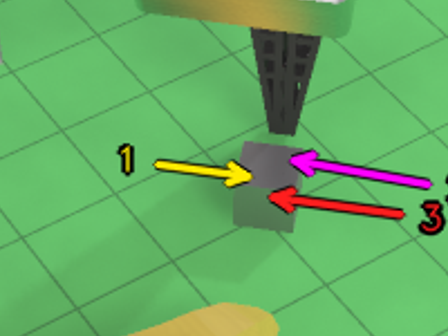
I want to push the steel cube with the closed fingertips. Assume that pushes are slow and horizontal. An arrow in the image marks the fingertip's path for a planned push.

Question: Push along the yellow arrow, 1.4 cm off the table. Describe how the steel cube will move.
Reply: It slides along with almost no turn.
